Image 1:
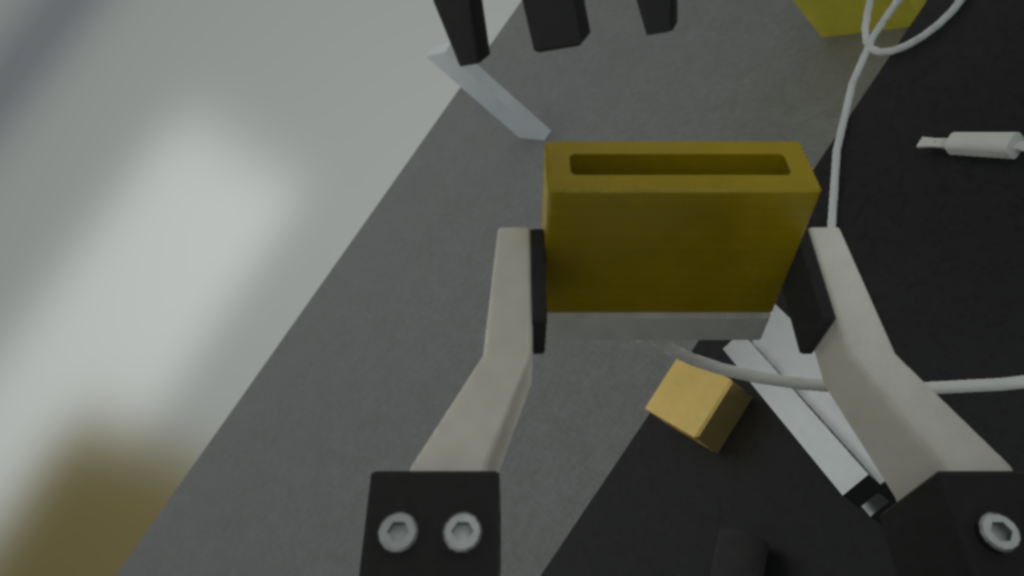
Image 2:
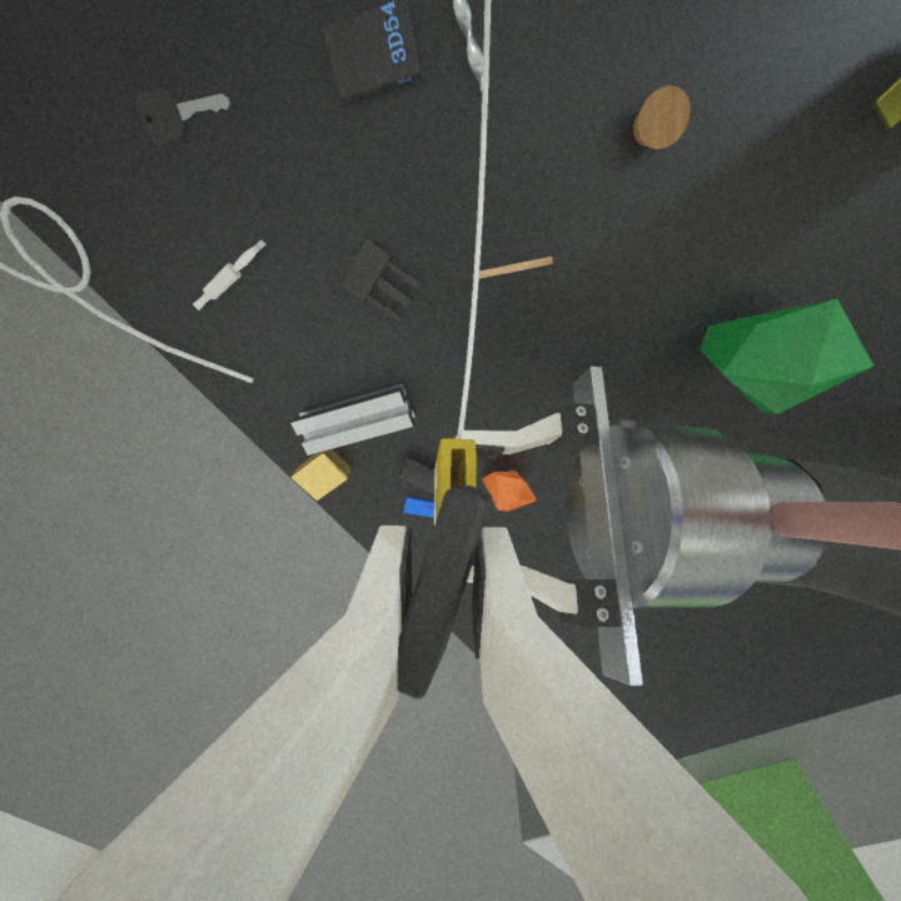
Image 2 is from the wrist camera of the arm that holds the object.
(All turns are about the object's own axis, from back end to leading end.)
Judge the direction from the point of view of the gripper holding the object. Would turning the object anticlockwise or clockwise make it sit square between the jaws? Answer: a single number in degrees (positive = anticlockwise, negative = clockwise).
17.0

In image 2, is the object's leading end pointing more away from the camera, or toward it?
Away

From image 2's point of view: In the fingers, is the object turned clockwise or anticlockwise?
Clockwise

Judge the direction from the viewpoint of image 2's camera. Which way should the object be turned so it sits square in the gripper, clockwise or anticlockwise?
Anticlockwise

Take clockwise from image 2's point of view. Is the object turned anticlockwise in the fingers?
No
